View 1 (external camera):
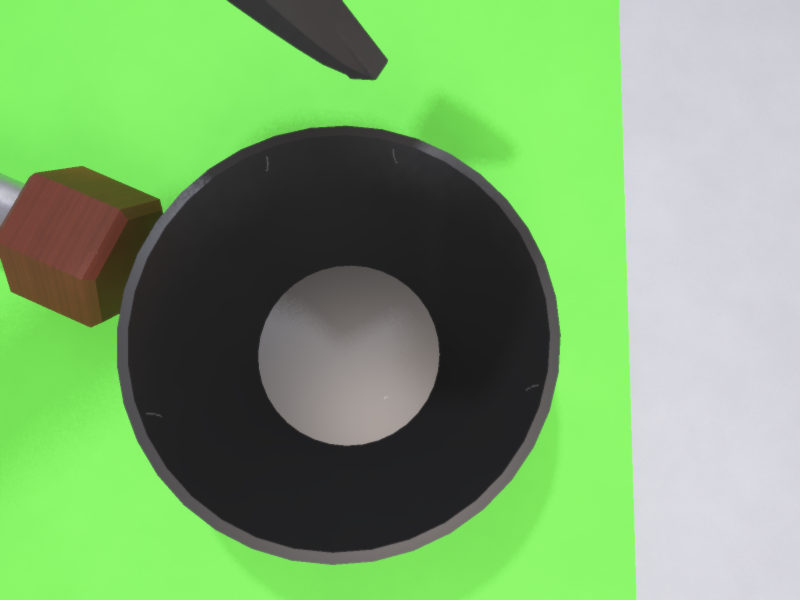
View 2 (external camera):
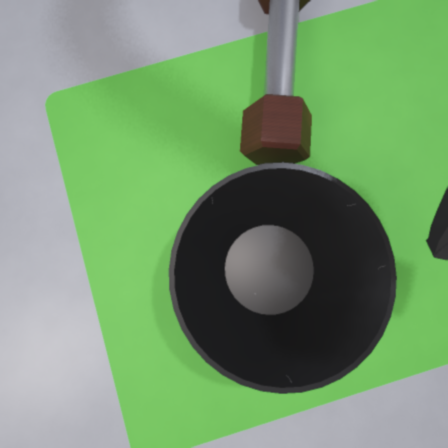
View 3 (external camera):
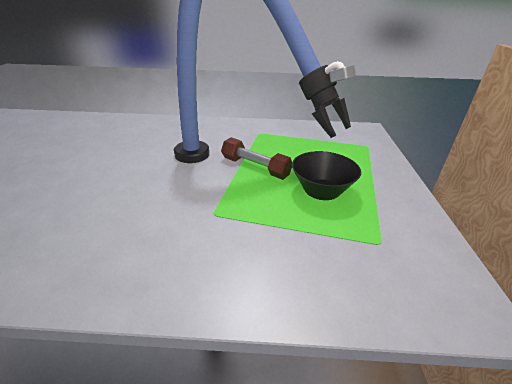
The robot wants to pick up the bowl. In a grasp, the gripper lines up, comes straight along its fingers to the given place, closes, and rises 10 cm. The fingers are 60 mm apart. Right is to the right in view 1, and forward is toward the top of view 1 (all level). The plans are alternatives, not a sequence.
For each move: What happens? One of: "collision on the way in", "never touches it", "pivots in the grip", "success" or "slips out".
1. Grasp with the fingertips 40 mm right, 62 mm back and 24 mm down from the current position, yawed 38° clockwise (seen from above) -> never touches it
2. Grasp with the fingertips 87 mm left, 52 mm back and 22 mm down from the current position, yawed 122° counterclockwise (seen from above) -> never touches it
